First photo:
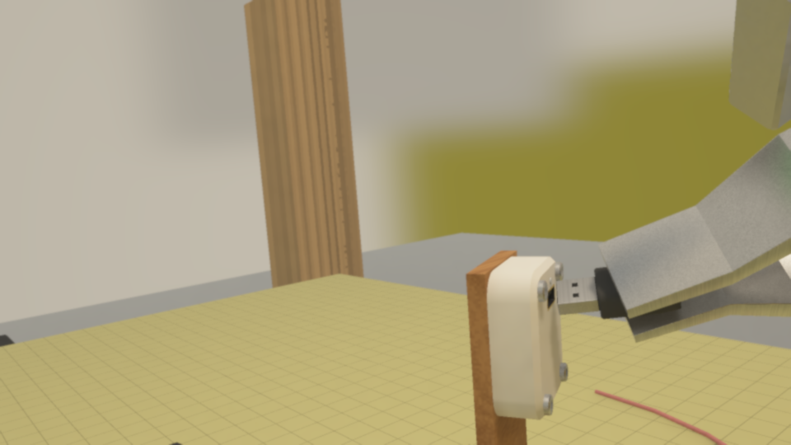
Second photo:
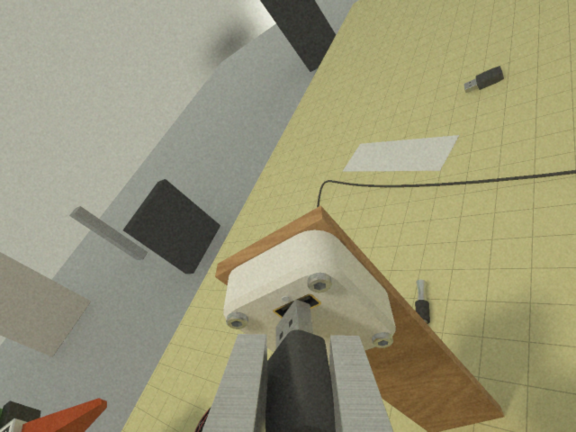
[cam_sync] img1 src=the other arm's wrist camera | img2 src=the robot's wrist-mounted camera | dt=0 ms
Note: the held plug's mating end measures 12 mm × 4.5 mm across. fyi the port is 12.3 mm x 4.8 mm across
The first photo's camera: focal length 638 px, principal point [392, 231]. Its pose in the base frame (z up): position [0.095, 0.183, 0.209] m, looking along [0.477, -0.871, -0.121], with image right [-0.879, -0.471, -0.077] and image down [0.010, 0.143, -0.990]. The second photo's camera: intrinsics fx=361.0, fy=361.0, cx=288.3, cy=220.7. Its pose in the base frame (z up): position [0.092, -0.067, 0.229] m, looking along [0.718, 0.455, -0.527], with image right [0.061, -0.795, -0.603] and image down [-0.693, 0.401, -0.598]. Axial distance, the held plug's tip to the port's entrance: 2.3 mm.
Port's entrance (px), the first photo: [550, 297]
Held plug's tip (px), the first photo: [557, 297]
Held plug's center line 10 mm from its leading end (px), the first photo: [590, 294]
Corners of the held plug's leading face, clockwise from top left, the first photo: [555, 280], [557, 291], [559, 315], [557, 304]
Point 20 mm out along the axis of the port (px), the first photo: [617, 298]
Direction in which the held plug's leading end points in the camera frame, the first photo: [-0.95, 0.14, 0.29]
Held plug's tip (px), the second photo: [292, 315]
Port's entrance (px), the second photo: [296, 307]
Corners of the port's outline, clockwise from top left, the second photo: [274, 310], [309, 294], [319, 303], [284, 318]
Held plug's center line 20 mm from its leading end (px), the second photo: [296, 381]
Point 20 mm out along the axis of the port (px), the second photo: [298, 377]
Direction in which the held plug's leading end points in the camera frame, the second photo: [-0.04, -0.53, 0.85]
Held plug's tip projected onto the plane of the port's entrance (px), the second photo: [292, 308]
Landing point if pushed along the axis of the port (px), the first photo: [550, 297]
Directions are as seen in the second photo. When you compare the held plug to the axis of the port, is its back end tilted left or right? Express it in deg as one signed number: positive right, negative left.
2.8
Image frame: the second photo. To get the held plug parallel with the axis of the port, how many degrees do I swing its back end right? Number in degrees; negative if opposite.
-2.8
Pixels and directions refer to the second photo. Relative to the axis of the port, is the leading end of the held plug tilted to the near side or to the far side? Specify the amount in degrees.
9.5 degrees to the far side
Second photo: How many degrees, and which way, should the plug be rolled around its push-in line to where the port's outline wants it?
24.9° clockwise.
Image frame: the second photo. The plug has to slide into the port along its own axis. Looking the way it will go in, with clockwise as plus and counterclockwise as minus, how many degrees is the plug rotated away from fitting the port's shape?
-24.9°
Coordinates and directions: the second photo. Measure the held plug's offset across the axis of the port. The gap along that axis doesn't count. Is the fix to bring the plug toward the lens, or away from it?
Toward the lens, 0.7 mm.
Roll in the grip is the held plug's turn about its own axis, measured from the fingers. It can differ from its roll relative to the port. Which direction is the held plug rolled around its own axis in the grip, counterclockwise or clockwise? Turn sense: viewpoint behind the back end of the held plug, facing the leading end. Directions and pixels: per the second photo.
Clockwise
